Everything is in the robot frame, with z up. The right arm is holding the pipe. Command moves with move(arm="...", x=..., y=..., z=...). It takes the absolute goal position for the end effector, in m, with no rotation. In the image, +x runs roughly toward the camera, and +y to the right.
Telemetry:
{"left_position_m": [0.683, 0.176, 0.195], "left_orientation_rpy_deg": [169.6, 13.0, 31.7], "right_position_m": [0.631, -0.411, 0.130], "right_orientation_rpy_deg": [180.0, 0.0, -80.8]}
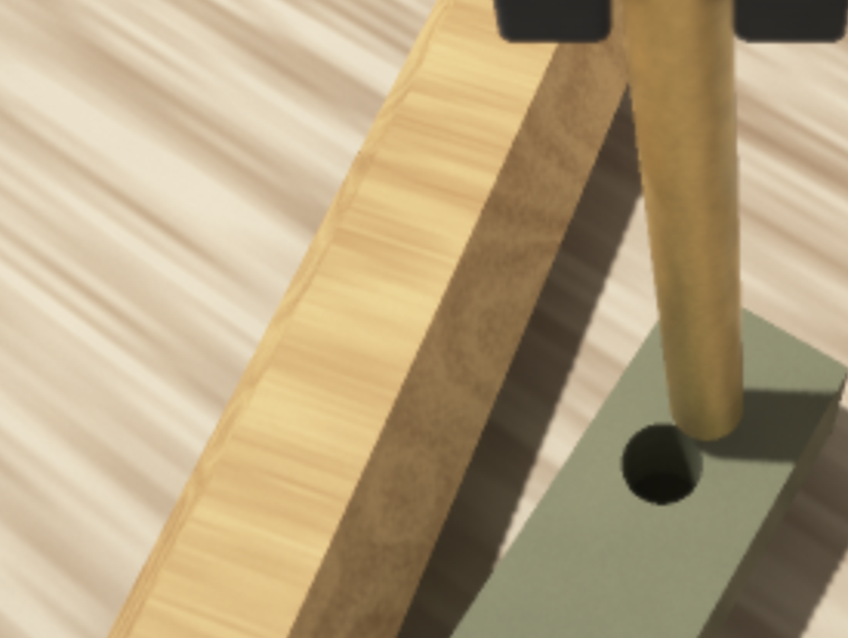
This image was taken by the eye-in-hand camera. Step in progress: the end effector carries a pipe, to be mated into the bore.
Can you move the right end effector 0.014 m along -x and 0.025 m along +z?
move(arm="right", x=0.617, y=-0.411, z=0.155)
